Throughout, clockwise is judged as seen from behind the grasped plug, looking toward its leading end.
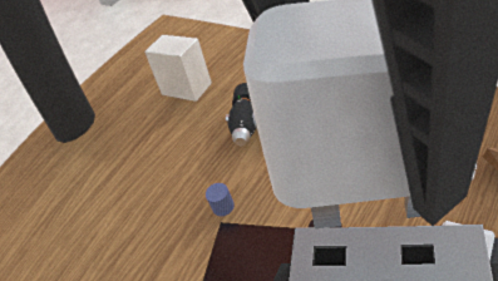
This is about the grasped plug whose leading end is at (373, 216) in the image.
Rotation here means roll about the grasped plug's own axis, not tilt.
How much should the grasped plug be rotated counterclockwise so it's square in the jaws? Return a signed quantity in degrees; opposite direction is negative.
+31.7
